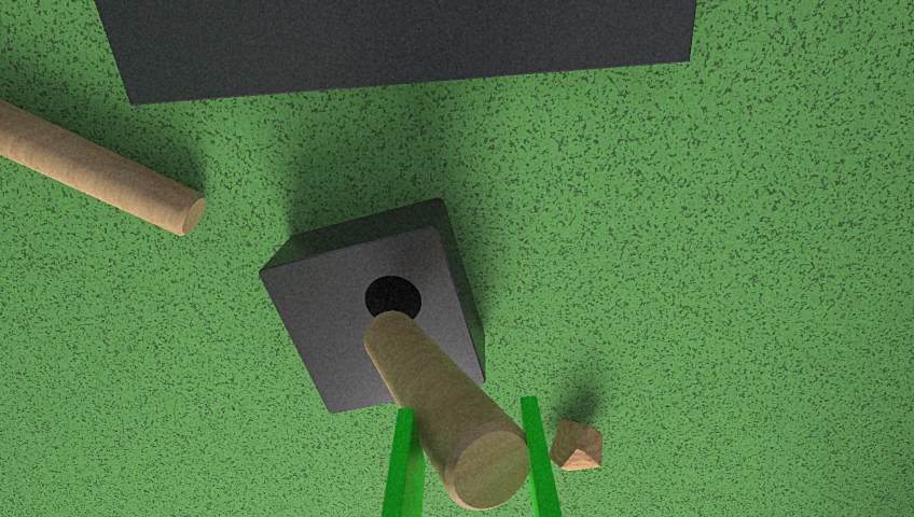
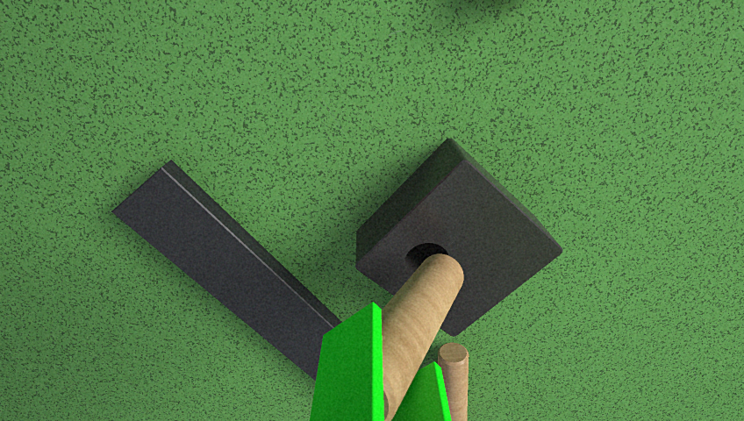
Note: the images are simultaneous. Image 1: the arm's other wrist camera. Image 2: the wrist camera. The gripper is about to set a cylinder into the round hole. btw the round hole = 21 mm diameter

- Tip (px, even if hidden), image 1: (389, 336)
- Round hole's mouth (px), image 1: (393, 301)
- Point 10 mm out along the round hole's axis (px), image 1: (388, 315)
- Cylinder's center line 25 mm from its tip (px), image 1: (409, 361)
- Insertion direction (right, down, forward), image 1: [0.04, -0.44, 0.90]
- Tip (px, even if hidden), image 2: (442, 273)
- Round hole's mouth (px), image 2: (426, 262)
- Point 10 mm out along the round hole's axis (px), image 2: (430, 275)
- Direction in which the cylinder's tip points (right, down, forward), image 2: [0.40, -0.24, 0.89]
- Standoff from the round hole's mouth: 14.5 mm
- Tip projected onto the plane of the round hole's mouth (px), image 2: (436, 255)
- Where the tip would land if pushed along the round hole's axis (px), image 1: (396, 314)
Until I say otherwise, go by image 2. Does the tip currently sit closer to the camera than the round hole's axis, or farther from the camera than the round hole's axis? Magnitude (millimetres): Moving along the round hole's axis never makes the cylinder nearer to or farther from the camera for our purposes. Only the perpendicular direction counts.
2.4 mm closer
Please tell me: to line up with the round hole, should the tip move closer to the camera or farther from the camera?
Farther
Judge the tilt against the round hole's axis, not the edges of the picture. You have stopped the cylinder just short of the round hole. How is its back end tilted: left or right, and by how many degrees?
Left, 19.9°
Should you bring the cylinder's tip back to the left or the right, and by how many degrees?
The left, 19.9°
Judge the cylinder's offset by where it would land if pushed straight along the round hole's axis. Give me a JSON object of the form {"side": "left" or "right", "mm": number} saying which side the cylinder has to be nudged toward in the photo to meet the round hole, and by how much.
{"side": "left", "mm": 5.2}
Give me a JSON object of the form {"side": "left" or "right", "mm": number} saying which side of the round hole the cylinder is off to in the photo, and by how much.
{"side": "right", "mm": 5.2}
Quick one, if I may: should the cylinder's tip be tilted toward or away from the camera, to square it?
Toward
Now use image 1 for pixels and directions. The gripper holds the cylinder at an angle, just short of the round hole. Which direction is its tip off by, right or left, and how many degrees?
Left, 17.7 degrees
